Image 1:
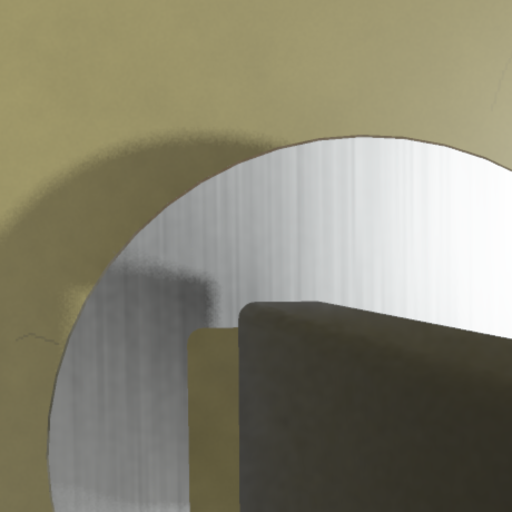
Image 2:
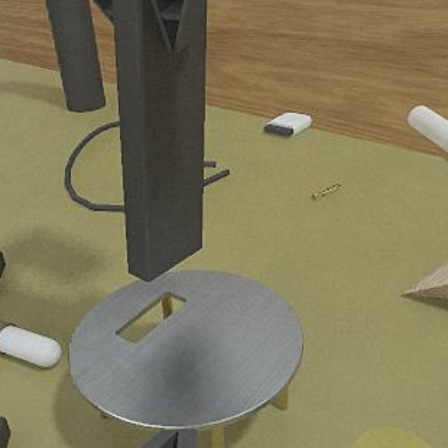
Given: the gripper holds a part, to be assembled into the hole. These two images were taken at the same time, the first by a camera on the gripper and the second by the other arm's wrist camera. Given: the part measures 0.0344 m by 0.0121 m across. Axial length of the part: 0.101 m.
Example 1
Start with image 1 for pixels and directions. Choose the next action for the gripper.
Tilt the part's back end 3° left and 4° down in the image, pivoting on its tip. Move the part 5.7 mm left and 6.7 mm down in the image. Then push it straight in.
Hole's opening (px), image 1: [230, 444]
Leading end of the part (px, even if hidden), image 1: [286, 439]
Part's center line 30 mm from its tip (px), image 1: [331, 487]
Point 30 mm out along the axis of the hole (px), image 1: [241, 501]
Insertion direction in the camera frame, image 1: [0.02, -0.05, 1.00]
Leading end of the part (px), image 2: [166, 261]
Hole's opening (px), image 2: [152, 316]
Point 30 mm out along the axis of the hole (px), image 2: [143, 256]
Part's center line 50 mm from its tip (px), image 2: [164, 142]
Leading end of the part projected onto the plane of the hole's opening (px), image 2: [172, 312]
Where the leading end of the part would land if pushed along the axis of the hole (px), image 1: [269, 399]

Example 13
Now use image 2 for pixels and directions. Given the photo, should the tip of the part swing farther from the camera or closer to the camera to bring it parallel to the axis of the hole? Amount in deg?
Farther, 1°
